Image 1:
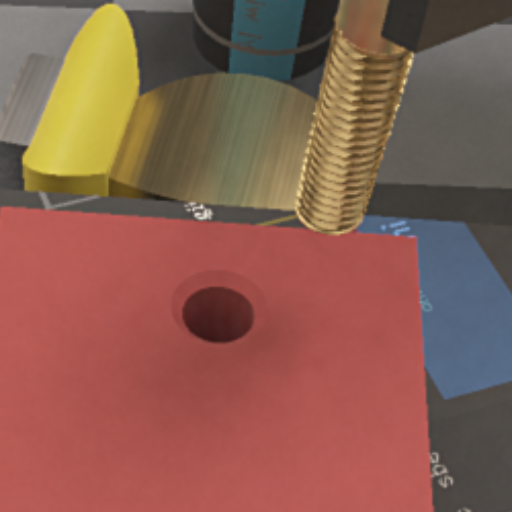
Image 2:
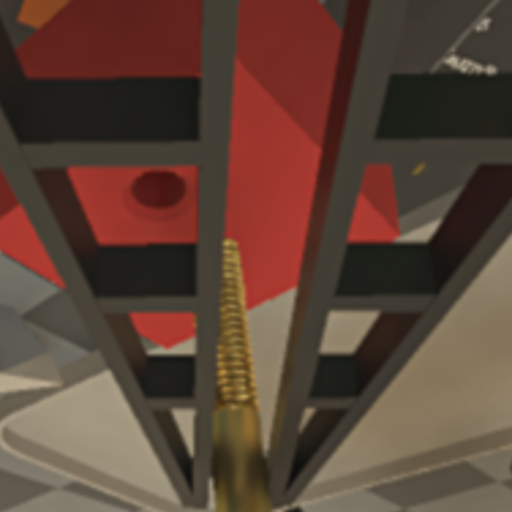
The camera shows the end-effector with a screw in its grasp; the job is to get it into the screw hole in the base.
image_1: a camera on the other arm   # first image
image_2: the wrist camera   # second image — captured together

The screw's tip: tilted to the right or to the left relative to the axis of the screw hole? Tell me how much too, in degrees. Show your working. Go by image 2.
Tip at (212, 251)
30 mm back along its center line: (235, 440)
If it were straight, that would be at (222, 435)
The difference has a component of 13.7 px to the right
At about 7.24 px/mm, that's 13.7 / 7.24 = 1.9 mm
Its back end leans asin(1.9 / 30) = 4° that way, so its tip points to the left
Answer: 4° left

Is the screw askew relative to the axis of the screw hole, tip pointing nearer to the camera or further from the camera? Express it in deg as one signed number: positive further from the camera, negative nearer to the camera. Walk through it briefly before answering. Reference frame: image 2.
If it were straight, the screw would be seen about 53° from end-on
It's seen about 57° from end-on
Its back end leans 57 - 53 = 4° further from the camera, so its tip points nearer to the camera
Answer: -4

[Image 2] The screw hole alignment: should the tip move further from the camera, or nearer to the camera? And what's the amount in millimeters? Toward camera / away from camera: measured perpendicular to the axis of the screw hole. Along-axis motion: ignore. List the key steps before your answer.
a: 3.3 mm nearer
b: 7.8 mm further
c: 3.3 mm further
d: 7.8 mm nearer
Image 2: tip at (212, 251), screw hole at (159, 197)
Image 1: tip at (329, 209), screw hole at (219, 306)
Let g be the gap along the axis, d the offset away from image 2's camera, and s the offset to the right in image 2
s ≈ 7.9 mm
In image 2 it looks 7.6 mm out along the axis: 0.76 g + 0.65 d - 0.02 s = 7.6
In image 1 it looks 12.2 mm out along the axis: 0.64 g - 0.63 d - 0.44 s = 12.2
Solving: g = 16.8 mm, d = -7.8 mm
Answer: b

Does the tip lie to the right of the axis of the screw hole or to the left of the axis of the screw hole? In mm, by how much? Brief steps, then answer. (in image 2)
Tip at (212, 251), screw hole at (159, 197)
Gap along the axis ≈ 16.9 mm
Pushed straight in, it lands at (207, 159)
Its miss has a component of 50.0 px to the right
Scale that way ≈ 6.31 px/mm
Offset = 50.0 / 6.31 = 7.9 mm
Answer: 7.9 mm right
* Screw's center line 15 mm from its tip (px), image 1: (354, 114)
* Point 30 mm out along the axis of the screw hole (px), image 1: (242, 119)
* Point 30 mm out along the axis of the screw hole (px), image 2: (164, 359)
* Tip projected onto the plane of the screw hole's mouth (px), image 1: (308, 306)

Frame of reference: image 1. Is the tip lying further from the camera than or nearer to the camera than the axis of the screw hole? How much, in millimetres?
2.4 mm further

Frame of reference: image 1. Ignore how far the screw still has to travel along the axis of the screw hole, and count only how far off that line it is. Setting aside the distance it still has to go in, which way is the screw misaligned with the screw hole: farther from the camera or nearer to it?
Farther
